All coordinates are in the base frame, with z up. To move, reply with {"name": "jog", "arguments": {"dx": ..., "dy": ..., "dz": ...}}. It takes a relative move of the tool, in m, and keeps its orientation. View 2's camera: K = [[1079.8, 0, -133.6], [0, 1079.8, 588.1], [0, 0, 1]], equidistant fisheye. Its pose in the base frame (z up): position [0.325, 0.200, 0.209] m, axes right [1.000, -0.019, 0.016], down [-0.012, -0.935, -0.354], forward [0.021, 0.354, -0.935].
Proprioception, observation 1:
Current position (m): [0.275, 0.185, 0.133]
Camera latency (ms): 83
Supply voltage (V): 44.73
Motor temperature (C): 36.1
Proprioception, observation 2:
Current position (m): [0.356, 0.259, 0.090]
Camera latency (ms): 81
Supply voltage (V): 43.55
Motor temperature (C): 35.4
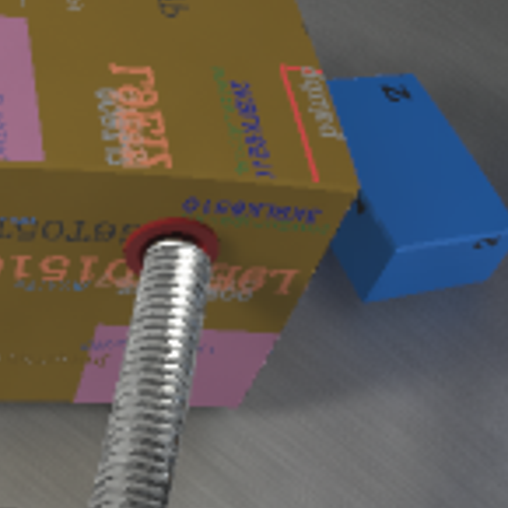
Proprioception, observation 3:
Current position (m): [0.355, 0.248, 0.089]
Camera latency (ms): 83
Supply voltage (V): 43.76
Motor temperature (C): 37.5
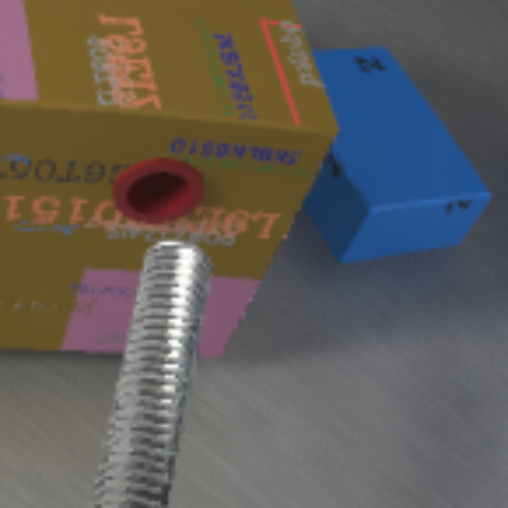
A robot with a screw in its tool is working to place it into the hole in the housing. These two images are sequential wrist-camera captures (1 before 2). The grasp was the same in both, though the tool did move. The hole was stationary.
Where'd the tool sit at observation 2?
[0.356, 0.259, 0.090]
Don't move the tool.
{"name": "jog", "arguments": {"dx": 0.000, "dy": 0.000, "dz": 0.000}}
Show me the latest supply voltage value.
43.76 V
